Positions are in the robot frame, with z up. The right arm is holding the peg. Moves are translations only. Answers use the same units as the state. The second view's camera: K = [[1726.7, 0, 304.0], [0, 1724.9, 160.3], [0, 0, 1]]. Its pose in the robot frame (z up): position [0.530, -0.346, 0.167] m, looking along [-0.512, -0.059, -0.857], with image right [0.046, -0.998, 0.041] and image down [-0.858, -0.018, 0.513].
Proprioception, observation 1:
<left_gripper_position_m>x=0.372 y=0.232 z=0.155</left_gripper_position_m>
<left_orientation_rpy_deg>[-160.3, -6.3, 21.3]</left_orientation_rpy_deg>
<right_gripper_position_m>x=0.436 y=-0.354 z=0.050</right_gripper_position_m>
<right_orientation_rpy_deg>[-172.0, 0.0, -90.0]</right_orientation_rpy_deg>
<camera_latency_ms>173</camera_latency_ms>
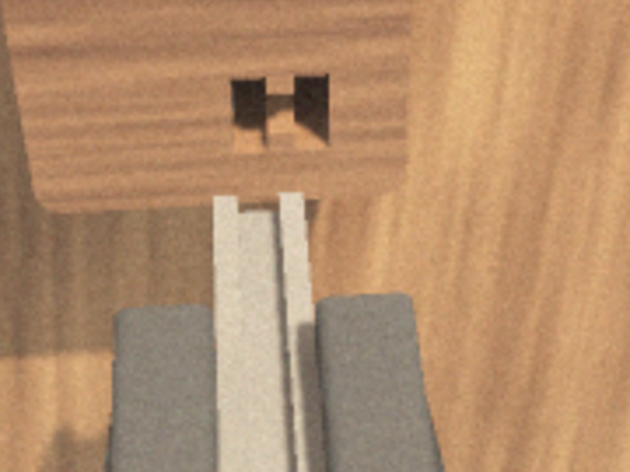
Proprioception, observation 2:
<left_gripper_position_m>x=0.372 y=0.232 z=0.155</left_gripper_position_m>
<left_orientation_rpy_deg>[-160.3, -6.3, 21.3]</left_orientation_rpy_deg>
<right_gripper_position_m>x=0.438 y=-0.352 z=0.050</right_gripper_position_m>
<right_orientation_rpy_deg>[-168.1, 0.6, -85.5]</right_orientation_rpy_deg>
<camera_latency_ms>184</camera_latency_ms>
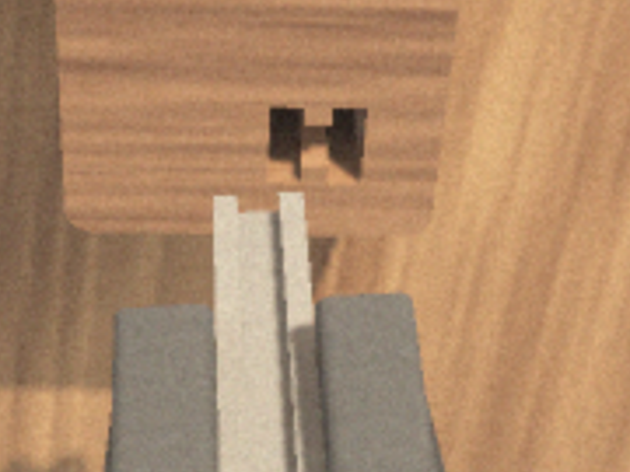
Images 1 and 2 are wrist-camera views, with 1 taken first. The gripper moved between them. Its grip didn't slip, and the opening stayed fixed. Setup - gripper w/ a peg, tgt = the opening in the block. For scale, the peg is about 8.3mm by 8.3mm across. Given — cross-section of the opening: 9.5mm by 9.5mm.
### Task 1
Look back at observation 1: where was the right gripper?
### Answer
x=0.436 y=-0.354 z=0.050

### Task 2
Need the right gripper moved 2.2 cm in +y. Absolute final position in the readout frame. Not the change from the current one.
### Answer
x=0.438 y=-0.330 z=0.050

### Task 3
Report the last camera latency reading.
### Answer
184 ms
